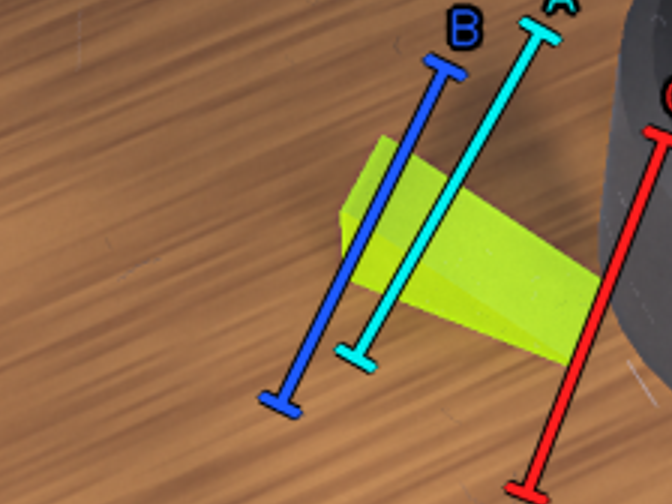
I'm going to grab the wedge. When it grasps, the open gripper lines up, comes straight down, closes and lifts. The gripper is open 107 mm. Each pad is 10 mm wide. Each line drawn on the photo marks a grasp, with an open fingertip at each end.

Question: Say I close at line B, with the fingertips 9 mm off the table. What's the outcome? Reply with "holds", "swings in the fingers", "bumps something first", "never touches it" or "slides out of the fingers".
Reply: holds
